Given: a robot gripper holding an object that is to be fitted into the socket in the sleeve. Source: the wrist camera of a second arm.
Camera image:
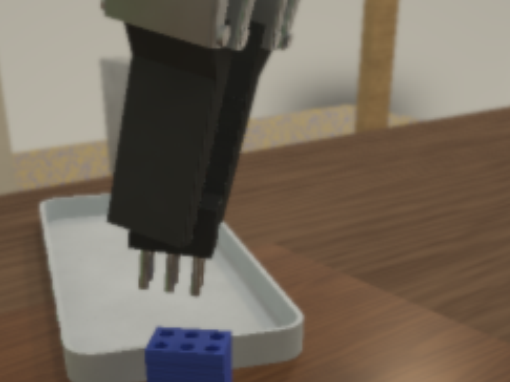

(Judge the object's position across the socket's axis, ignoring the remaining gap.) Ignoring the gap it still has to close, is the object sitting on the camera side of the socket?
No

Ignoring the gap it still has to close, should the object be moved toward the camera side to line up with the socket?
Yes

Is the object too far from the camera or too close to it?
Too far from the camera, by 12 mm.

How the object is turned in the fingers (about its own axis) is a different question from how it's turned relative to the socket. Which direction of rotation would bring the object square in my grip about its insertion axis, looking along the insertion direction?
Clockwise

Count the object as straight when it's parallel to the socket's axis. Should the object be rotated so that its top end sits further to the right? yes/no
no

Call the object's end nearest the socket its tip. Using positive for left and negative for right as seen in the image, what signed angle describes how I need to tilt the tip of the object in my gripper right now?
-7°

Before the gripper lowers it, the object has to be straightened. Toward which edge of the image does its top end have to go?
Left

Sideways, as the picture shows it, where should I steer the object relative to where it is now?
Further right

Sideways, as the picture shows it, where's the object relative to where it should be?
Too far left

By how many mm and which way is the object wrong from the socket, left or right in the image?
5 mm left
